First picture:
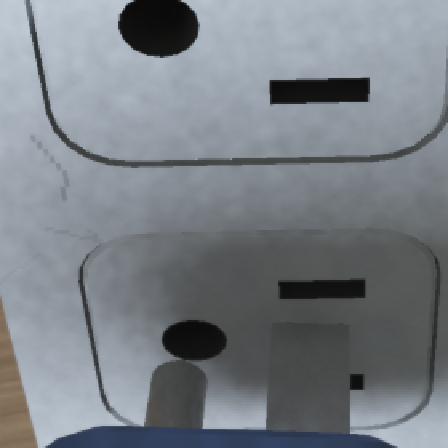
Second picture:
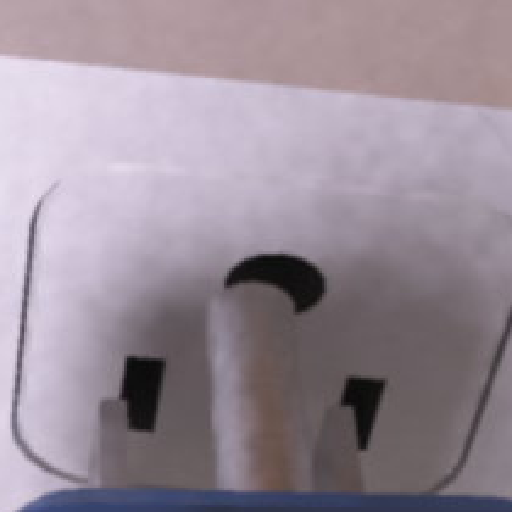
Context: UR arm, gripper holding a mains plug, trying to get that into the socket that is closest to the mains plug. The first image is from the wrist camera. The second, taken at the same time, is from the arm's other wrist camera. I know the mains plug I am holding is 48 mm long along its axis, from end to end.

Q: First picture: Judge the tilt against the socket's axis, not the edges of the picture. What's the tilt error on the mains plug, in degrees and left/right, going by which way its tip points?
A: 3° right
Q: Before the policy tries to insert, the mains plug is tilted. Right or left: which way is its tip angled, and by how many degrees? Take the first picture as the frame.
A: Right, 3 degrees
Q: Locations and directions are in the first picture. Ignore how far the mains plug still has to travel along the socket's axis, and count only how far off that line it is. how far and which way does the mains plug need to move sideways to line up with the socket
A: 1.1 mm right
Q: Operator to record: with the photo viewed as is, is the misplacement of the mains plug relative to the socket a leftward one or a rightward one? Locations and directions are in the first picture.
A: Leftward
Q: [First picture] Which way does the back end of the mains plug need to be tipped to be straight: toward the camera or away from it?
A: The back end needs to be tipped away from the camera.
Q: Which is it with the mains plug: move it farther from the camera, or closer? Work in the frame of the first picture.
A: Move it closer to the camera, 1.7 mm.
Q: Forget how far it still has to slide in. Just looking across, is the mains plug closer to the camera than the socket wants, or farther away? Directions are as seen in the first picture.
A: farther away
